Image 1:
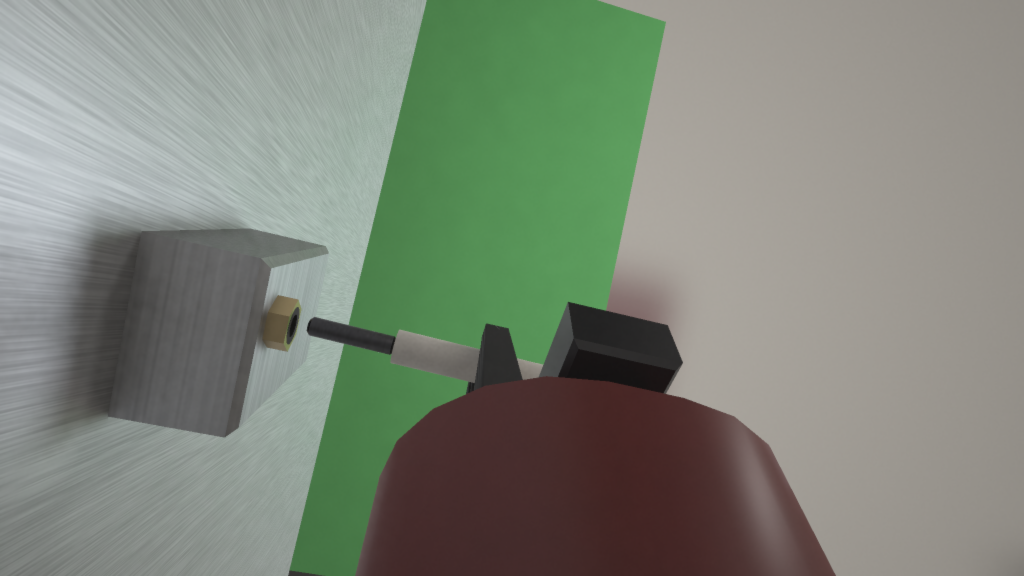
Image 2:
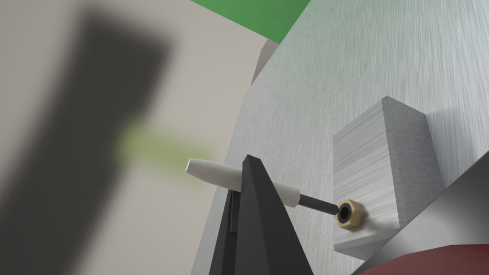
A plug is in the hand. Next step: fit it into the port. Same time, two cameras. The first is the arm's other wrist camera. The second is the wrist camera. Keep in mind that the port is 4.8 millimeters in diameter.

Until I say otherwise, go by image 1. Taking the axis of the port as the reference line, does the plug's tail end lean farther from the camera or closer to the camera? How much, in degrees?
Closer, 3°
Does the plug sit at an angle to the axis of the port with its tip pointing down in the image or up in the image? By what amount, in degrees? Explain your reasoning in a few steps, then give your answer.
Tip at (309,325)
30 mm back along its center line: (451,359)
If it were straight, that would be at (451,355)
The difference has a component of 4.1 px down in the image
At about 4.76 px/mm, that's 4.1 / 4.76 = 0.9 mm
Its tail end leans asin(0.9 / 30) = 2° that way, so its tip points up in the image
So: Up, 2°
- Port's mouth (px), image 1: (292,325)
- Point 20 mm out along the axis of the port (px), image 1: (390,346)
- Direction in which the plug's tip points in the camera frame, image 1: [-0.97, -0.25, -0.09]
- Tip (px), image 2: (336,210)
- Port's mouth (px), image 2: (344,213)
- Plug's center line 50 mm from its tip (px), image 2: (210,172)
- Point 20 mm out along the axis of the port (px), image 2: (298,196)
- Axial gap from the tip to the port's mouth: 3.1 mm
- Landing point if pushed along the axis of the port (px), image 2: (343,212)
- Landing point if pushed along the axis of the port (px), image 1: (294,322)
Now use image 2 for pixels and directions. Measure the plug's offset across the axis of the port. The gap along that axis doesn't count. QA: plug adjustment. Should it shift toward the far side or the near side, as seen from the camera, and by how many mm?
Near side, 0.7 mm
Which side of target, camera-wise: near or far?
Far.
